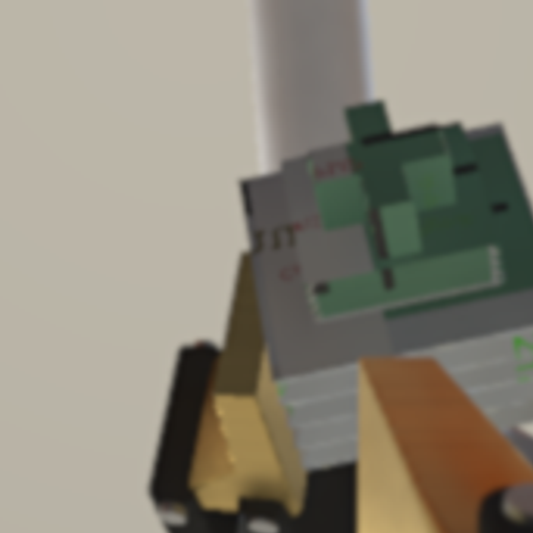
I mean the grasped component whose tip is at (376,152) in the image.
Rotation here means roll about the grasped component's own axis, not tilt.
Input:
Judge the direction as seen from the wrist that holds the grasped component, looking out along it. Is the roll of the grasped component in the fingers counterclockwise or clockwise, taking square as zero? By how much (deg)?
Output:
Clockwise, 17.4°

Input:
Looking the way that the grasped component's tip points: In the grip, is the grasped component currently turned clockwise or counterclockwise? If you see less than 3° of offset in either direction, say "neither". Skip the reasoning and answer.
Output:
Clockwise
